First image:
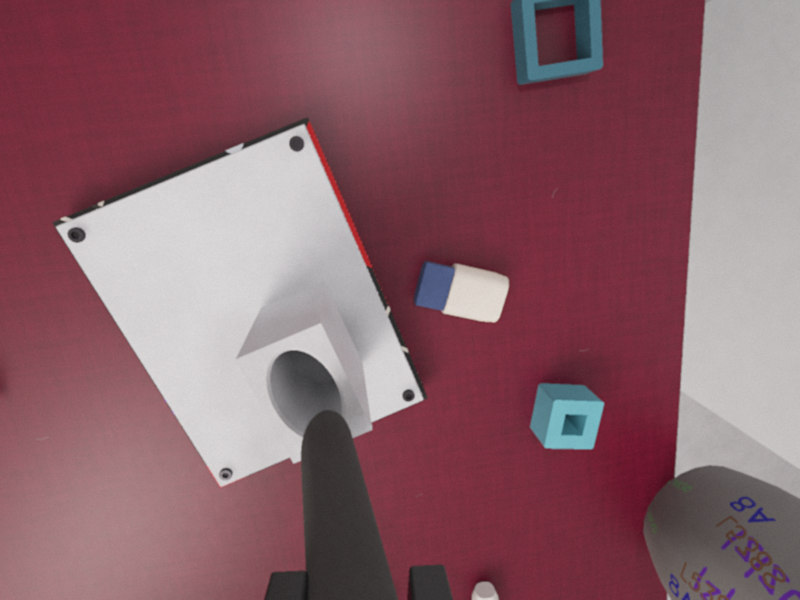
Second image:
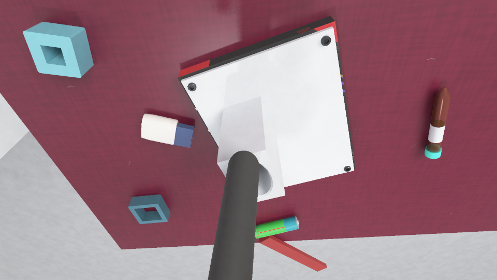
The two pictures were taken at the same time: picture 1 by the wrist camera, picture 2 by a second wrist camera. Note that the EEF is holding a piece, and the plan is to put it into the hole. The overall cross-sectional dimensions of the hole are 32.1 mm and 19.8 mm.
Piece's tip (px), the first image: [327, 453]
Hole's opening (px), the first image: [306, 396]
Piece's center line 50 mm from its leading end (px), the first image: [345, 565]
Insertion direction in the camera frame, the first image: [-0.14, -0.28, 0.95]
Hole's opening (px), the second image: [253, 180]
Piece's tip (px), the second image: [243, 169]
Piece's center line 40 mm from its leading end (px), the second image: [234, 245]
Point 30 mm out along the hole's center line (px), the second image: [254, 226]
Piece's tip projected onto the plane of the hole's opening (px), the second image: [243, 159]
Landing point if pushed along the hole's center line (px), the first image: [327, 441]
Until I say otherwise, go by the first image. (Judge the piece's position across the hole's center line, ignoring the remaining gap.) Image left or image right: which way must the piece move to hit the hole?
Image left
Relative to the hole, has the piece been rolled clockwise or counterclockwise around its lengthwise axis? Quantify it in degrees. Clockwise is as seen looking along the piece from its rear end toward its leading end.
Clockwise, 24°
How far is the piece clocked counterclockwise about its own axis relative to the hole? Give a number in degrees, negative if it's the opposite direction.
-24
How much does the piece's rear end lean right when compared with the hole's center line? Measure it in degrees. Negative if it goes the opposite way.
5
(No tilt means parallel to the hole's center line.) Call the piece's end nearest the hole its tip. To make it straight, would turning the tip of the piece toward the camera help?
Yes
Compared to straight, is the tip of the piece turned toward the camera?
No
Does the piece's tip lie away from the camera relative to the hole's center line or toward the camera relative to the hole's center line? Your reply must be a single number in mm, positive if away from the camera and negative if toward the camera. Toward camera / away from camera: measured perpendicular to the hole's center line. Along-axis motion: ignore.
15.9
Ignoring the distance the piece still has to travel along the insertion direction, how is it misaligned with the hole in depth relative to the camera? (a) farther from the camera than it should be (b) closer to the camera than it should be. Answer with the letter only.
a
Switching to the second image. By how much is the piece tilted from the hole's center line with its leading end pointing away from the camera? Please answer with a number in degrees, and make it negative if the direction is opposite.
-5
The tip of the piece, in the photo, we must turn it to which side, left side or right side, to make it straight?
left
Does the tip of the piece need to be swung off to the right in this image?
No.
